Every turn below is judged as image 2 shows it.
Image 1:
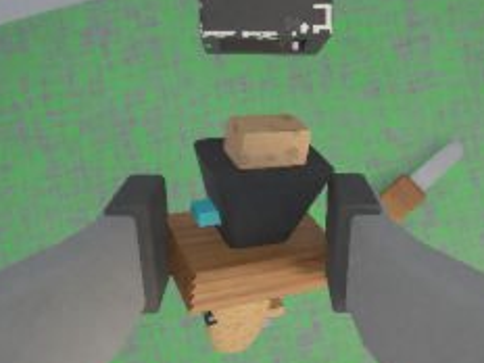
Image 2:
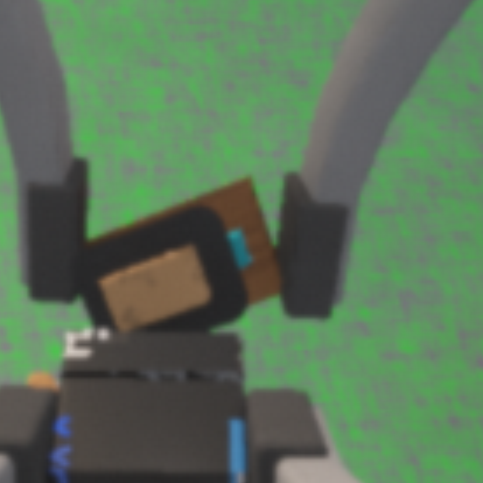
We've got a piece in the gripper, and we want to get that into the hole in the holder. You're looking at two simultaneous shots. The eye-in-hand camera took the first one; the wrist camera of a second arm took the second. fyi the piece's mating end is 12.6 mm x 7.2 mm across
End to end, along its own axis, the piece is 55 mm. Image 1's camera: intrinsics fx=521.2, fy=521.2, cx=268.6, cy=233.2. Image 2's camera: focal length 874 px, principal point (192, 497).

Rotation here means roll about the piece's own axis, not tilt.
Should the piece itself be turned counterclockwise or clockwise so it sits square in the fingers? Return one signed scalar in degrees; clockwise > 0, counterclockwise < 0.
25
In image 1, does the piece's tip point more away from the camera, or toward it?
Toward
